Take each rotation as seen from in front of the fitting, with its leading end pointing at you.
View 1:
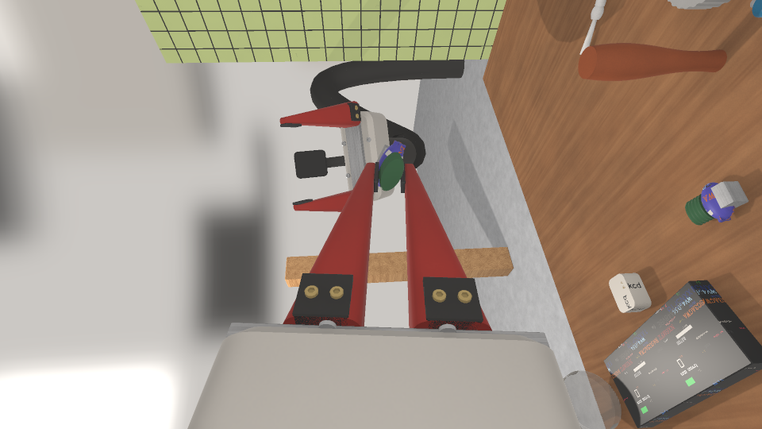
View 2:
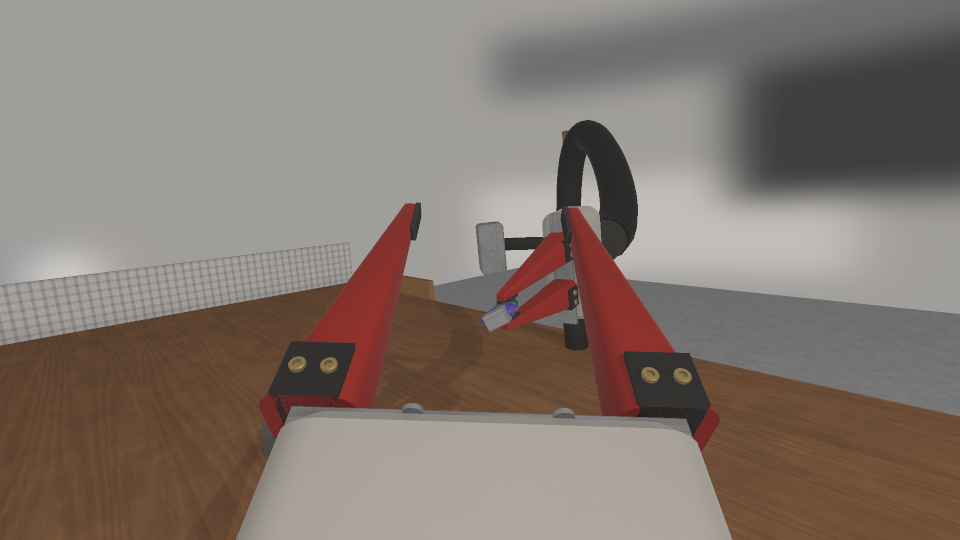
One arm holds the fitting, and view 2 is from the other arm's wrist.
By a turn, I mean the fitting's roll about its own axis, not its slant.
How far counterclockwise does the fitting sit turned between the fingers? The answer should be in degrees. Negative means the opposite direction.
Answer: 25

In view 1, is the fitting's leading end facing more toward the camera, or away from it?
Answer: Away

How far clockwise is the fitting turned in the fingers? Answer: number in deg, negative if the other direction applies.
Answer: -25
